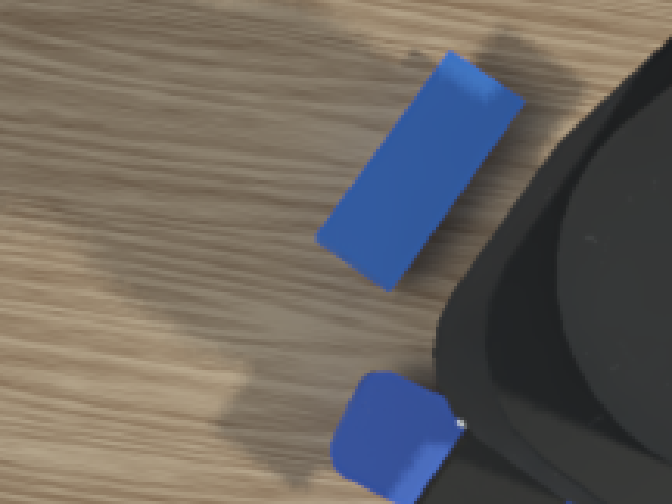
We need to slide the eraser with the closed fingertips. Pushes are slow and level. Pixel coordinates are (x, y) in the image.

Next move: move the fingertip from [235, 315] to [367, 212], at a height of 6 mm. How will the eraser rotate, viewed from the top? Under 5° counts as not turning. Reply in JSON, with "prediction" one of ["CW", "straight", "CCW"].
{"prediction": "straight"}
